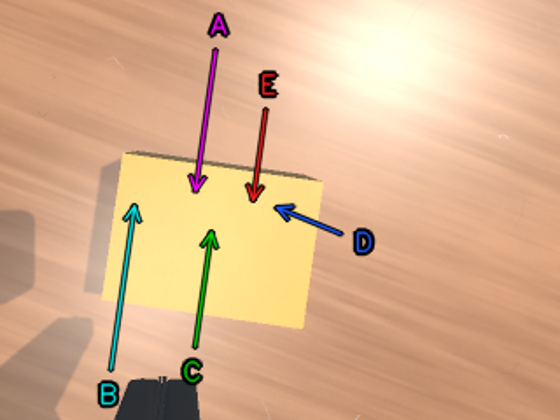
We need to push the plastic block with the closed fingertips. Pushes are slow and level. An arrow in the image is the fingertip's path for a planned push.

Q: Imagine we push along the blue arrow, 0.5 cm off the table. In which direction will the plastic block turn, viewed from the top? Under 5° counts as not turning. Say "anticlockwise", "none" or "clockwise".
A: anticlockwise
